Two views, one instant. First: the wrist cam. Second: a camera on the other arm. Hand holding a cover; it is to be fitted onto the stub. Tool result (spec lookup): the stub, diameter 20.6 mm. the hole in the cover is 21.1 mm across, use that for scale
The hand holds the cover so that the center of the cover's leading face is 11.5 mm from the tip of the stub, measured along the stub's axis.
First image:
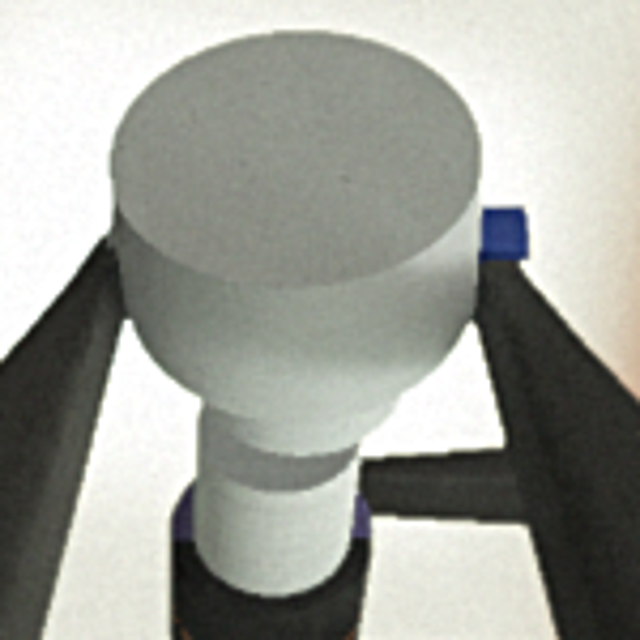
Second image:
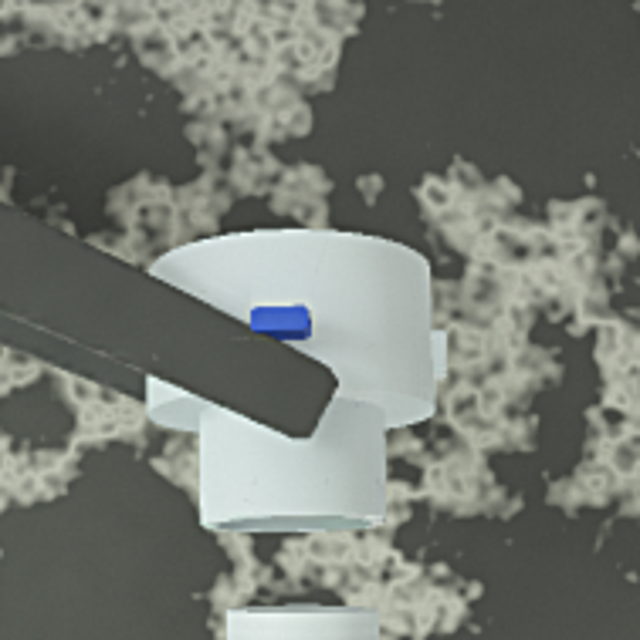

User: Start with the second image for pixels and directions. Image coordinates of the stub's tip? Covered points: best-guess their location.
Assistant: x=302, y=609
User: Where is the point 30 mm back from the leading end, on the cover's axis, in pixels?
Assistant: x=290, y=308
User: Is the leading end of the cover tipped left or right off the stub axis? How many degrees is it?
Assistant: Right, 1°
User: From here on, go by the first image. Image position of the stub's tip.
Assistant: x=279, y=425
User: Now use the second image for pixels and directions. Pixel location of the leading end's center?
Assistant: x=293, y=524
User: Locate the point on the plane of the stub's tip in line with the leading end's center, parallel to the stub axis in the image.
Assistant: x=293, y=610
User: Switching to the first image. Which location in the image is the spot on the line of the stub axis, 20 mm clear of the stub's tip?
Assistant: x=287, y=314
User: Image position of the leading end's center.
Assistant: x=303, y=371
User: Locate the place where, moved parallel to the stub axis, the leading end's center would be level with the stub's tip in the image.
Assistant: x=298, y=433
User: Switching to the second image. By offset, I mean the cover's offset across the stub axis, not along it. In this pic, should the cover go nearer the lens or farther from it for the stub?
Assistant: Farther
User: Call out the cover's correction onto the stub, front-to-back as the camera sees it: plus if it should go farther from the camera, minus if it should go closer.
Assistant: +2 mm
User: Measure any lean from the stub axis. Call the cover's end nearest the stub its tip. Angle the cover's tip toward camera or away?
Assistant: away
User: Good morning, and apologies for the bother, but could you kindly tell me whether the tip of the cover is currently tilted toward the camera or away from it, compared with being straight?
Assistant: Toward
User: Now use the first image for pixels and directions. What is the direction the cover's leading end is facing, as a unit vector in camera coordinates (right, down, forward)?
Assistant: [0.02, 0.67, 0.74]
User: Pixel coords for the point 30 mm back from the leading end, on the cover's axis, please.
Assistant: x=296, y=185
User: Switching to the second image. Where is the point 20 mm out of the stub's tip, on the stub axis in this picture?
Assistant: x=302, y=462
